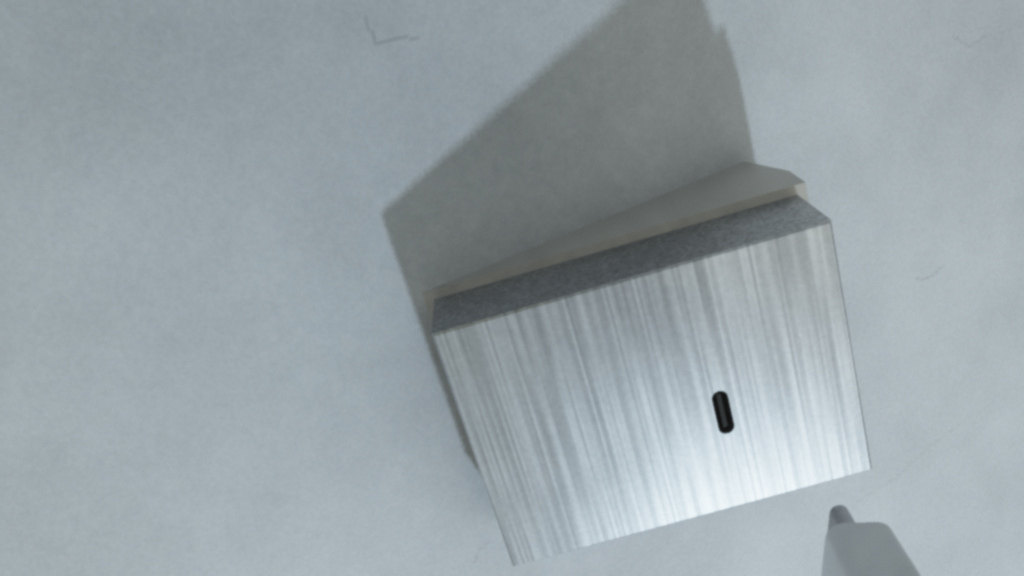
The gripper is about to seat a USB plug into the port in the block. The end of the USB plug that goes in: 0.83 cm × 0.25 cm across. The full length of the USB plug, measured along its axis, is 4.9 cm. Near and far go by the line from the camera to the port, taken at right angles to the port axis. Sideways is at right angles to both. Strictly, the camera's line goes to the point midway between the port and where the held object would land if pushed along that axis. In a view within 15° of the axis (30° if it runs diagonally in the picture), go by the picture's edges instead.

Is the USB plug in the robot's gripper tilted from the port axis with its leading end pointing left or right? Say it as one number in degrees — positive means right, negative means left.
3

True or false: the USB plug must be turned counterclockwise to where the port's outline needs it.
True

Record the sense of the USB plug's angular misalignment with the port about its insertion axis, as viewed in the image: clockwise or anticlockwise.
clockwise

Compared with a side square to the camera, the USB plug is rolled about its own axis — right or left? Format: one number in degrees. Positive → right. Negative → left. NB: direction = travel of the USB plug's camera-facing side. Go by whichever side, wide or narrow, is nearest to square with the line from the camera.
28

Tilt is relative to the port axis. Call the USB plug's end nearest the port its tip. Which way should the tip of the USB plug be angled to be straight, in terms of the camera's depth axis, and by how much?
Toward the camera, 2°

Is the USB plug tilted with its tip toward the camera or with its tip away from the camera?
It's tilted 2° with its tip away from the camera.
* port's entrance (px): (723, 412)
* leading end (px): (836, 530)
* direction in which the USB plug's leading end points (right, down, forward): [0.01, -0.35, 0.94]
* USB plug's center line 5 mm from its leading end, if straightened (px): (851, 553)
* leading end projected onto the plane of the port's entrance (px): (754, 402)
